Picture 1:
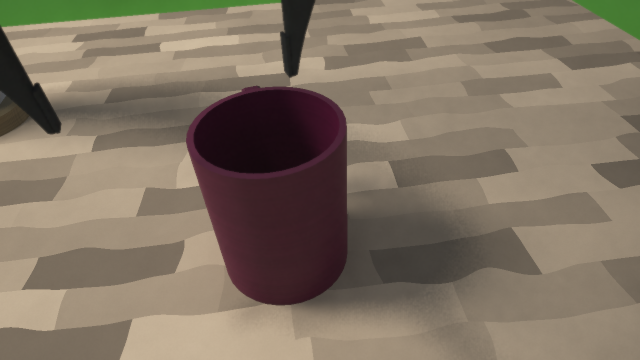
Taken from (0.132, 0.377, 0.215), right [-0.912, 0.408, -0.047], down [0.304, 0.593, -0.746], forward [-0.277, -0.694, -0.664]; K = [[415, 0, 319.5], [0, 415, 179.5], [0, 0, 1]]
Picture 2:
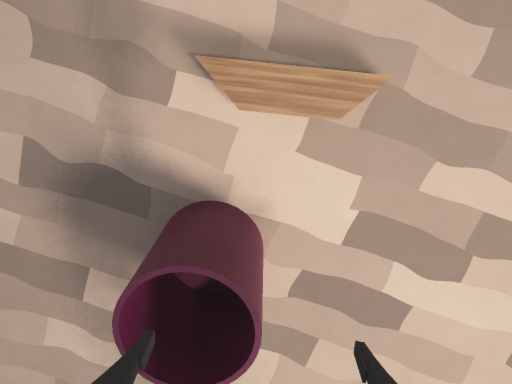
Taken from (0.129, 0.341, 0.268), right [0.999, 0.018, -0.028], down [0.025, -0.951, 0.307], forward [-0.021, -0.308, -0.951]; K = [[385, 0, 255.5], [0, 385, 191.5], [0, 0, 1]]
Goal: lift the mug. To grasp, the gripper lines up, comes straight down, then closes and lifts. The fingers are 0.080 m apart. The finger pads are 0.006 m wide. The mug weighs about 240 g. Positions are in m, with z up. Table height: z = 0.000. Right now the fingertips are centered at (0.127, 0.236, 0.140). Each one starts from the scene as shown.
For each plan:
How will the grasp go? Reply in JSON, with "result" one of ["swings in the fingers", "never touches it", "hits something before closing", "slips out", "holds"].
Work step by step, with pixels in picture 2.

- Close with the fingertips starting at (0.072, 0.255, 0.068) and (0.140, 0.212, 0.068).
Open fingertips: (161, 224) and (278, 293)
Their height above the table: 0.068 m
Way in: clear.
The fingers overlap it by 0.031 m from their tips.
They meet a corner or a slope.
That's too steep for friction to hold.
Answer: {"result": "slips out"}

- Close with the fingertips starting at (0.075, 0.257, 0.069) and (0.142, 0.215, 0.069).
Open fingertips: (165, 221) and (283, 290)
Their height above the table: 0.069 m
Way in: clear.
The fingers overlap it by 0.030 m from their tips.
They meet a corner or a slope.
That's too steep for friction to hold.
Answer: {"result": "slips out"}
